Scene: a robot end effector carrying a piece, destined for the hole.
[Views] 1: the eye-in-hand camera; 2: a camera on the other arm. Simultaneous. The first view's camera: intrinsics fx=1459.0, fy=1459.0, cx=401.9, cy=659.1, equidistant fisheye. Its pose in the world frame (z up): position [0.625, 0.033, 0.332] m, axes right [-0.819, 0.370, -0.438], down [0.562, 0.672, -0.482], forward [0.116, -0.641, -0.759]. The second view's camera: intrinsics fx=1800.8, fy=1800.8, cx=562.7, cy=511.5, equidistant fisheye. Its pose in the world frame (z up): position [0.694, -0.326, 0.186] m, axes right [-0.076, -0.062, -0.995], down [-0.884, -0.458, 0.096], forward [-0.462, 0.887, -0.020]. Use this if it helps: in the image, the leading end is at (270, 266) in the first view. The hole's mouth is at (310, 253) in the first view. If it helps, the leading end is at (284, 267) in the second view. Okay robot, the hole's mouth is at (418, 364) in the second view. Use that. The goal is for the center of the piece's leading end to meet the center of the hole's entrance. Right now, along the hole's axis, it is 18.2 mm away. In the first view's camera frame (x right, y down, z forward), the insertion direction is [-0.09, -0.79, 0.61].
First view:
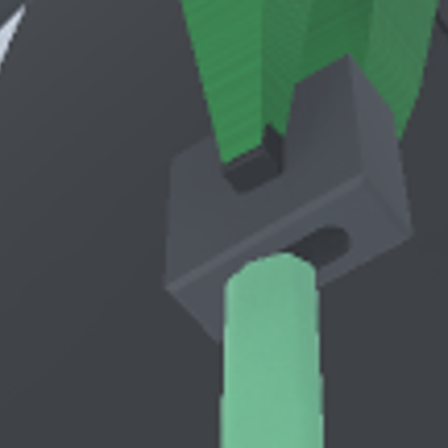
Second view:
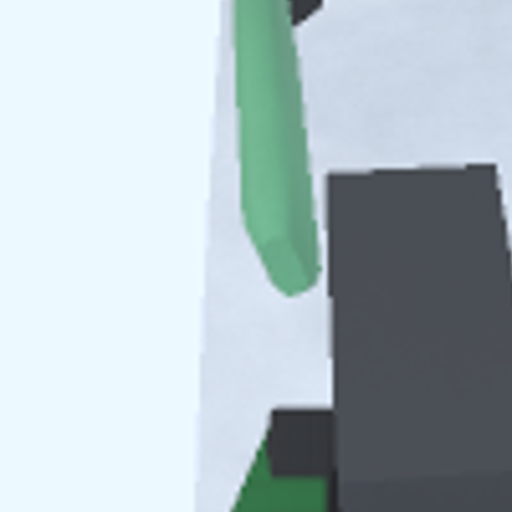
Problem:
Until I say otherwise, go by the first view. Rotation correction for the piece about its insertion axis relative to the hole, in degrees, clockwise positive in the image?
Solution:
-17
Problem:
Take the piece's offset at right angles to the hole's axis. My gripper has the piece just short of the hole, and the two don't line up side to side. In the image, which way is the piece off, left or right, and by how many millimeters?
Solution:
Left, 6.3 mm
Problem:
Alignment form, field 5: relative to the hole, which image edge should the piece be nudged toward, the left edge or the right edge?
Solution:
Right edge
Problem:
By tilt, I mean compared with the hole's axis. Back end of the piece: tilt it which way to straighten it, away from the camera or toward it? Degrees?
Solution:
Away from the camera, 3°
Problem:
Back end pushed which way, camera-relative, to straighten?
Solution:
Away from the camera.
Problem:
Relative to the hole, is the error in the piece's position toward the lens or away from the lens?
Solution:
Toward the lens
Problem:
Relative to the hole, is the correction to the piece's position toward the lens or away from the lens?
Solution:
Away from the lens
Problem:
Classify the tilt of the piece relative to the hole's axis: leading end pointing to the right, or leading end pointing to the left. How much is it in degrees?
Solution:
right, 1°
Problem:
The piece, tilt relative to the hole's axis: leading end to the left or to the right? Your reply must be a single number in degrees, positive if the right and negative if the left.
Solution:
1
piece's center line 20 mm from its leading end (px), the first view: (271, 348)
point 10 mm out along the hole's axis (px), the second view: (412, 302)
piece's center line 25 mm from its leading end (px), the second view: (274, 142)
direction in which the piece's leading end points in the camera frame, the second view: [0.17, 0.69, -0.71]
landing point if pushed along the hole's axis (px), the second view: (285, 378)
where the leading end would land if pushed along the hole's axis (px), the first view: (268, 198)
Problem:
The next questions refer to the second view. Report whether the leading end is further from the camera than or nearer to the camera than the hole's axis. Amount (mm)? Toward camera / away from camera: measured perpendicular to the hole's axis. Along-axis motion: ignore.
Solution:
further, 0.7 mm
